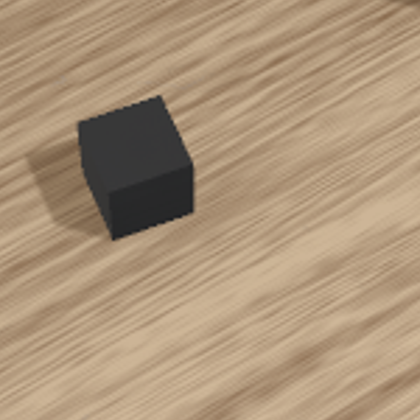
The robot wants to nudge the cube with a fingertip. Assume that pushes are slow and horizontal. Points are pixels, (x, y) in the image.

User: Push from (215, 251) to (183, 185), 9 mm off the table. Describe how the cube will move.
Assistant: It slides, and turns counterclockwise by about 30° (seen from above).
